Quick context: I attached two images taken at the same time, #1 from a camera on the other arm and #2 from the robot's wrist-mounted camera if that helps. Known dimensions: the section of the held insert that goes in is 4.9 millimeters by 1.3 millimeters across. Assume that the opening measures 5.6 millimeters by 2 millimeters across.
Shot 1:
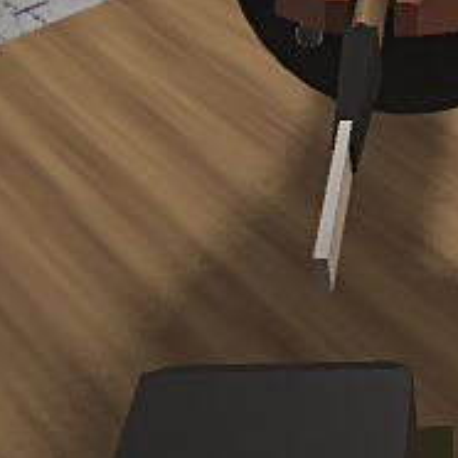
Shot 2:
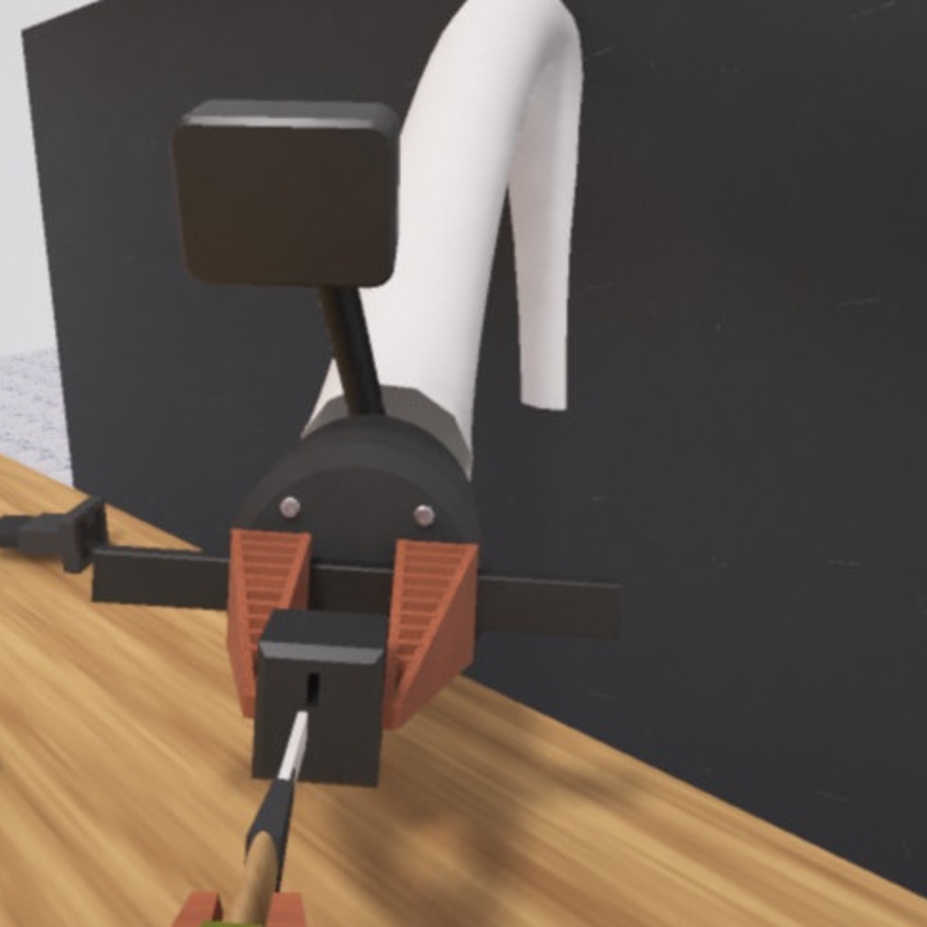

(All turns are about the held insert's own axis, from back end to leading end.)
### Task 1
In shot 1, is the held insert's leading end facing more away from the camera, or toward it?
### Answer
toward
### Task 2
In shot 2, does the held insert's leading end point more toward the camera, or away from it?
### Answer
away
